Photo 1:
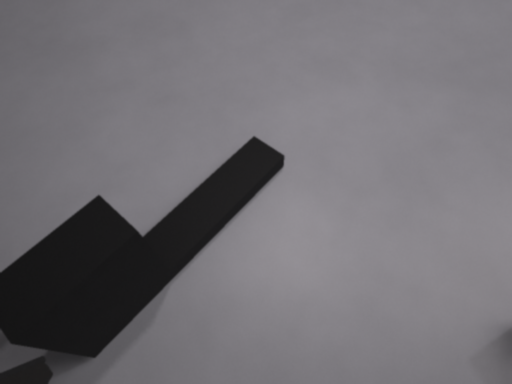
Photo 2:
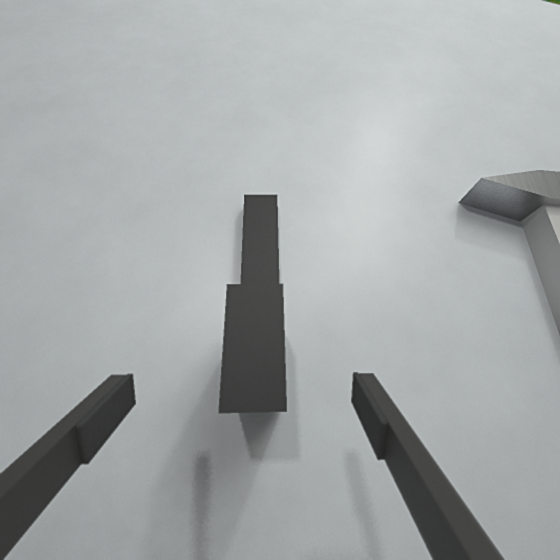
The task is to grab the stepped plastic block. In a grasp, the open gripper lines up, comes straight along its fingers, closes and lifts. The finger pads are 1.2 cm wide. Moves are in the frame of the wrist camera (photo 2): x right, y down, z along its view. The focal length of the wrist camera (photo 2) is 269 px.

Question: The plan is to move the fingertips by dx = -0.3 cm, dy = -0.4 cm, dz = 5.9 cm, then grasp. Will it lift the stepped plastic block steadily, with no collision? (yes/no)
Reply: yes

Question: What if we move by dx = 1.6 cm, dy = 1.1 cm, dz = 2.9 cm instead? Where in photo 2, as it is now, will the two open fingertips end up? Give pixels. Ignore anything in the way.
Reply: (203, 386) and (369, 385)

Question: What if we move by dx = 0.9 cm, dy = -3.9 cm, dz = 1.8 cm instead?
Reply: (180, 278) and (361, 279)

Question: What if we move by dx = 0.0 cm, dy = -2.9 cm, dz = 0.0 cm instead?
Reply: (135, 308) and (351, 308)

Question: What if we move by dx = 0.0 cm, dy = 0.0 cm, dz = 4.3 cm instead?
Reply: (179, 355) and (329, 354)
